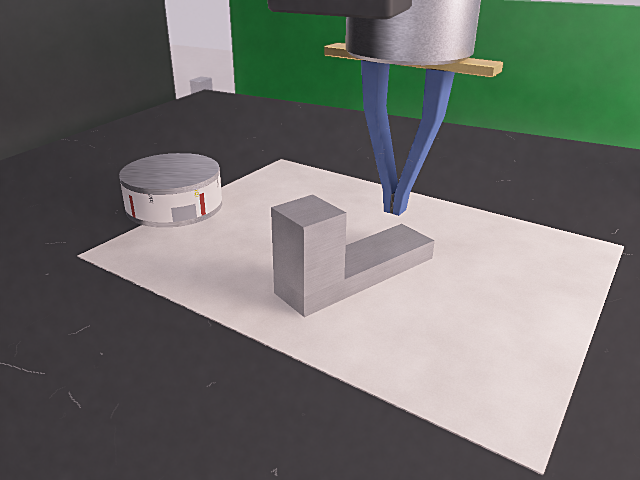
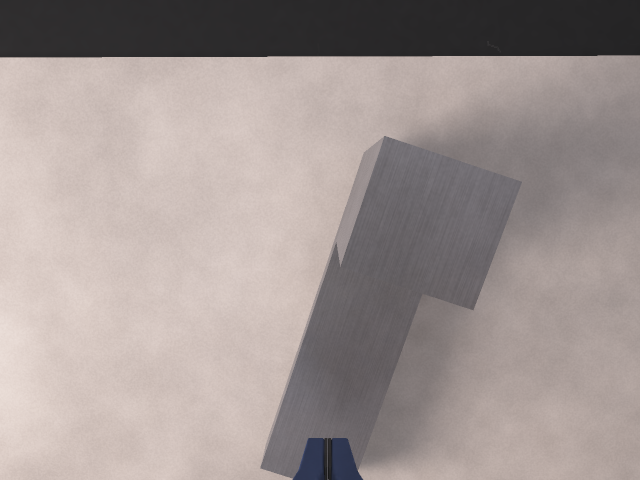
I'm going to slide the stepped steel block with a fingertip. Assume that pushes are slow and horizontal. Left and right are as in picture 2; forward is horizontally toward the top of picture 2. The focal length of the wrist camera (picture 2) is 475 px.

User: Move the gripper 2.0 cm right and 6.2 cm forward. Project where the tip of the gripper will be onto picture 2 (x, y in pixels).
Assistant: (397, 259)

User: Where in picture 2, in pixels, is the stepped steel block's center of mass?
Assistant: (378, 281)

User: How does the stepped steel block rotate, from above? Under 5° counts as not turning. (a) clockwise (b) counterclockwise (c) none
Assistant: c

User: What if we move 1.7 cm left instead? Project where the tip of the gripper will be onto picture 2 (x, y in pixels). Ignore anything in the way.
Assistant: (272, 456)
